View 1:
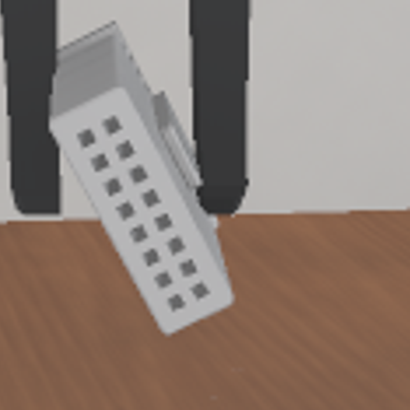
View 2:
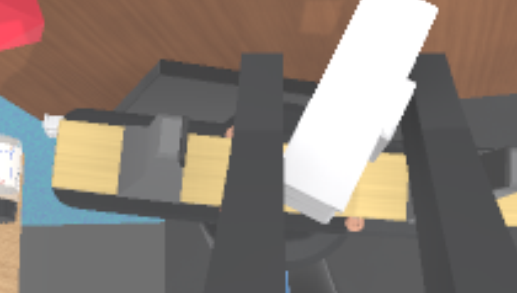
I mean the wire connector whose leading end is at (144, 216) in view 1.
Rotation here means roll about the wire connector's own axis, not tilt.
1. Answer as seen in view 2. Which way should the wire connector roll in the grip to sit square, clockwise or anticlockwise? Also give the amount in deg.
27° anticlockwise

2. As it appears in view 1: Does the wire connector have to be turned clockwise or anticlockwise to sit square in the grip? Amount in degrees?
27° clockwise

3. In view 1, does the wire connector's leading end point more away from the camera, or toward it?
Toward
